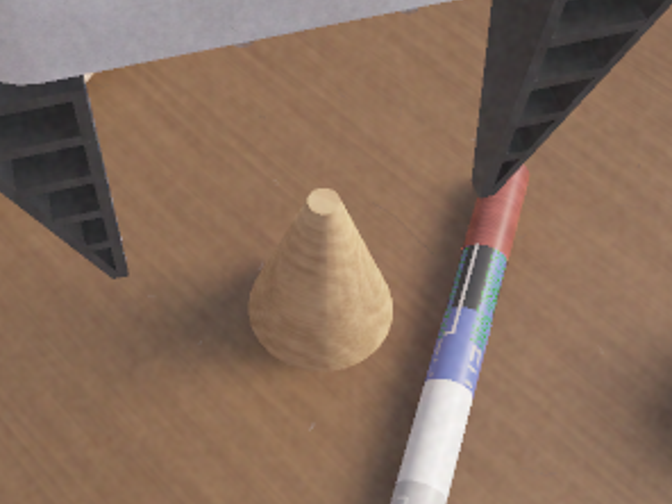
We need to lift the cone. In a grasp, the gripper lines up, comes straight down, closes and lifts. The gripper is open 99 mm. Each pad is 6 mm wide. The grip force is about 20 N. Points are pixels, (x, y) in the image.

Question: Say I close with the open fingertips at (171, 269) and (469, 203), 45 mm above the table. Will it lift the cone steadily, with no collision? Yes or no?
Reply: Yes
